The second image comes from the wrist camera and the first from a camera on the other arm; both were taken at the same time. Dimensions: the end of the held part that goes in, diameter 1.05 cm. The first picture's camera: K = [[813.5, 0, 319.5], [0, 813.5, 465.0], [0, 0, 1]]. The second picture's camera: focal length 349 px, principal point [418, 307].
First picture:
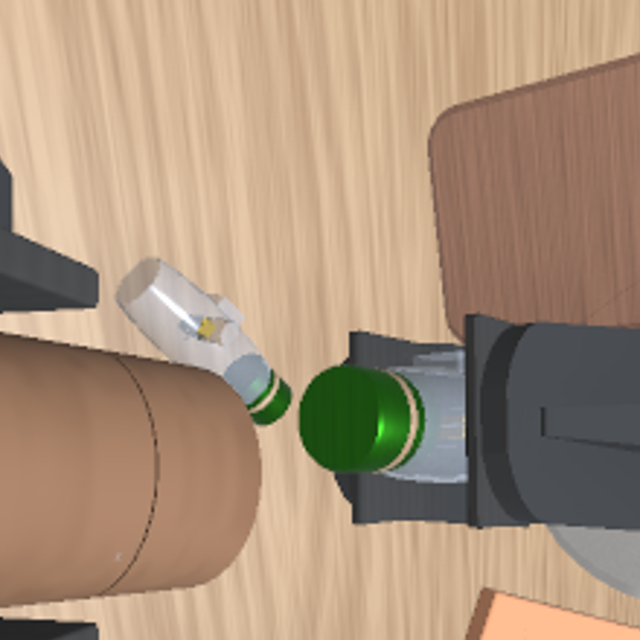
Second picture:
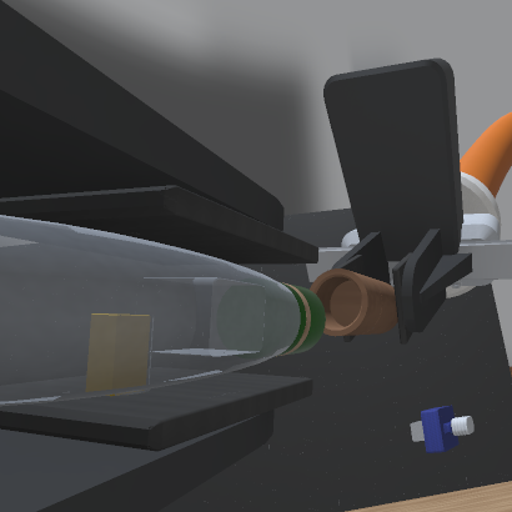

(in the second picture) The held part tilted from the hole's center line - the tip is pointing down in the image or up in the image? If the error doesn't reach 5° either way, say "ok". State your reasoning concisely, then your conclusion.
Tip at [296, 319]
30 mm back along its center line: [66, 312]
If it were straight, that would be at [54, 312]
The difference has a component of 1.4 px up in the image
At about 13.5 px/mm, that's 1.4 / 13.5 = 0.1 mm
Its rear end leans asin(0.1 / 30) = 0° that way
Answer: ok

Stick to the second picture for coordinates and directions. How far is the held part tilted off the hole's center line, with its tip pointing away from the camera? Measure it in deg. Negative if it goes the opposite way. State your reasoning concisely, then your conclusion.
If it were straight, the held part would be seen about 35° from end-on
It's seen about 32° from end-on
Its rear end leans 35 - 32 = 3° towards the camera, so its tip points away from the camera
Answer: 3

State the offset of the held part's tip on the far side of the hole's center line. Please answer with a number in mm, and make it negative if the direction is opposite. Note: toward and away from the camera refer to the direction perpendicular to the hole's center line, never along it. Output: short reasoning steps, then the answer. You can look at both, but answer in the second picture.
The second picture: tip at [296, 319], hole at [336, 302]
The first picture: tip at [337, 418], hole at [180, 476]
Let g be the gap along the axis, d the offset away from the second picture's camera, and s the offset downward in the second picture
s ≈ 3.9 mm
In the second picture it looks 5.7 mm out along the axis: 0.49 g + 0.87 d - 0.04 s = 5.7
In the first picture it looks 14.6 mm out along the axis: 0.75 g + 0.06 d - 0.66 s = 14.6
Solving: g = 23.4 mm, d = -6.5 mm
Answer: -6.5

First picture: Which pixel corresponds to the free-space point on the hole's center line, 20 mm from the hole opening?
[351, 482]

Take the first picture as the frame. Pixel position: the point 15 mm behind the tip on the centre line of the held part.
[420, 423]

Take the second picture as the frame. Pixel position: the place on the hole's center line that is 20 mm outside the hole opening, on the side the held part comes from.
[278, 294]

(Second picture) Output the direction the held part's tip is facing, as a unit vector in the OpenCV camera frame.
[0.23, 0.05, 0.97]

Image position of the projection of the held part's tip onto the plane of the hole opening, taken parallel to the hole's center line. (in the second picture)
[360, 321]

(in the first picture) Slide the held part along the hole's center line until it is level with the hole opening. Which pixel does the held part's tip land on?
[142, 392]

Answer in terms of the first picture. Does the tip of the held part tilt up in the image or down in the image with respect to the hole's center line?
down
